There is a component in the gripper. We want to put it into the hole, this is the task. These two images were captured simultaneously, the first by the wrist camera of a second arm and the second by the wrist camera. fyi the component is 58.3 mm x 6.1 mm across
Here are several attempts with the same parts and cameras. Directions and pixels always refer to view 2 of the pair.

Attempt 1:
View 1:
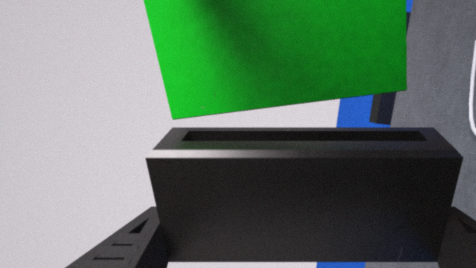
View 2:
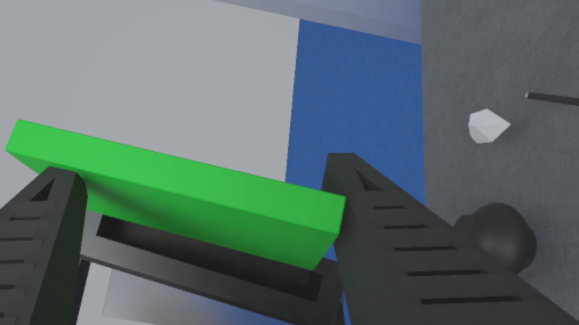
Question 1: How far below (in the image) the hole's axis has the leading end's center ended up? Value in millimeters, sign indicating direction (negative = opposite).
-7.0

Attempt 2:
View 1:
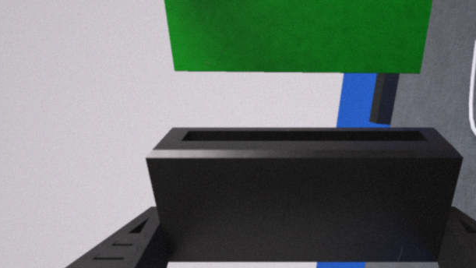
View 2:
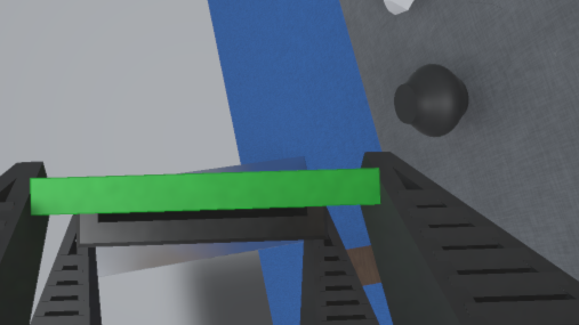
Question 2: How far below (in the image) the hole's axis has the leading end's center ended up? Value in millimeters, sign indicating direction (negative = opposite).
-6.6

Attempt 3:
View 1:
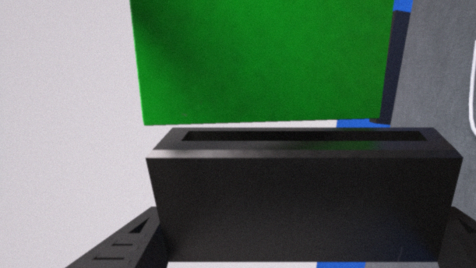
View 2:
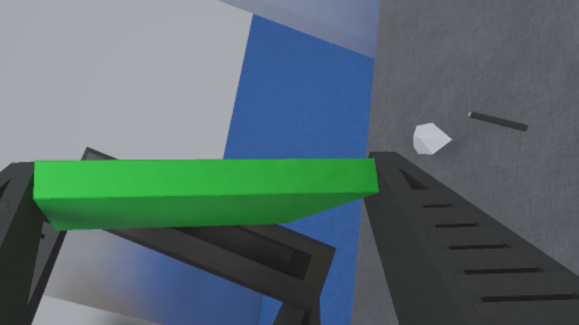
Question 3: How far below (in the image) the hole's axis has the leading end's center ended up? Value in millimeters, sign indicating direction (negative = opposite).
-2.8
